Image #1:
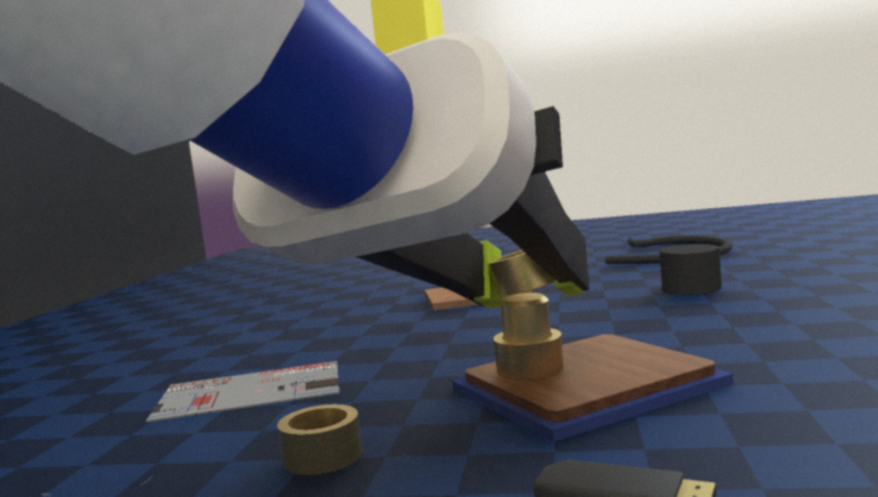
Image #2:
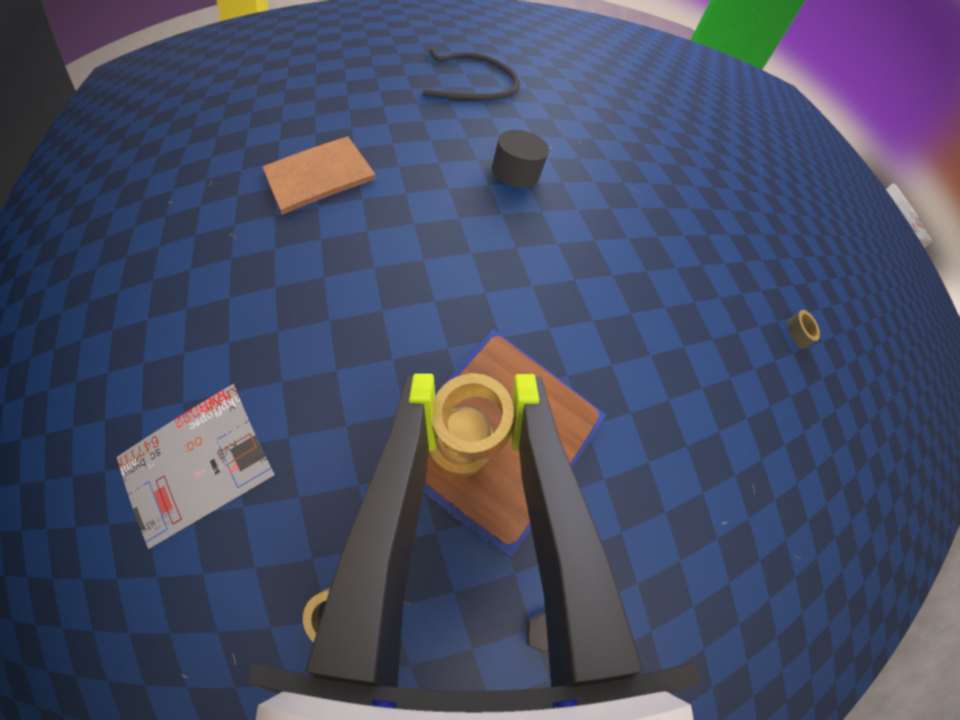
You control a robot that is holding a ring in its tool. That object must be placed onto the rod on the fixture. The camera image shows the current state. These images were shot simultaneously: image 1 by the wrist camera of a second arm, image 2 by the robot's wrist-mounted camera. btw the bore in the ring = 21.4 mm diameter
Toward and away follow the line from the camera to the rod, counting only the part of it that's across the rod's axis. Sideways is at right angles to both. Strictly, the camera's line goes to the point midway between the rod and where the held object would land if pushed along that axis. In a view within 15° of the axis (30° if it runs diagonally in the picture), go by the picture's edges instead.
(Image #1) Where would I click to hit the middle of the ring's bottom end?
(531, 286)
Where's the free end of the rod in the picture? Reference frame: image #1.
(523, 297)
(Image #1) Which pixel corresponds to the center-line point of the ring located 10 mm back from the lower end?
(523, 263)
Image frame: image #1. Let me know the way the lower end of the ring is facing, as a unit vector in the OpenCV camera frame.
[0.31, 0.95, 0.02]
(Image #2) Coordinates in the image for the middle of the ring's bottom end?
(475, 423)
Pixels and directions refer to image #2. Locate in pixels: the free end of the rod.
(466, 430)
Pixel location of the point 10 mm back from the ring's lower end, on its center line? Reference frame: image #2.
(473, 415)
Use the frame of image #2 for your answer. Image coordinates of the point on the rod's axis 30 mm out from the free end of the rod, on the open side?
(478, 408)
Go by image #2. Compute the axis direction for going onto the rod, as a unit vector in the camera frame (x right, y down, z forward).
[-0.16, 0.41, 0.90]
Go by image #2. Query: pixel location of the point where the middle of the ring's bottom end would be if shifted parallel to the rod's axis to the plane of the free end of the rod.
(474, 425)
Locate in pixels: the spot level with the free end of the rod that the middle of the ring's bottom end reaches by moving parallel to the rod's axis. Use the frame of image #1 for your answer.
(531, 296)
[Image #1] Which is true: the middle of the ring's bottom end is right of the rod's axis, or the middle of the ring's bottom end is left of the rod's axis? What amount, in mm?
right, 4 mm
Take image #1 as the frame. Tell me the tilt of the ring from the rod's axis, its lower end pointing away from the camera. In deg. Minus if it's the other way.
-5
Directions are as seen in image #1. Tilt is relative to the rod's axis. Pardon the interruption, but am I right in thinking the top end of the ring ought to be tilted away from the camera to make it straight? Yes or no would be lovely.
No
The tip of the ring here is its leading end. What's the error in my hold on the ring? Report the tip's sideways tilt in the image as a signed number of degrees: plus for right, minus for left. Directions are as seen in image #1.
13°
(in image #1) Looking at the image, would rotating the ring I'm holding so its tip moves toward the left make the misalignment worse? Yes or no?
No
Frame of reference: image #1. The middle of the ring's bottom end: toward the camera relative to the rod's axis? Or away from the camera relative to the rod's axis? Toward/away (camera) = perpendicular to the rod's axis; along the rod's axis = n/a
away
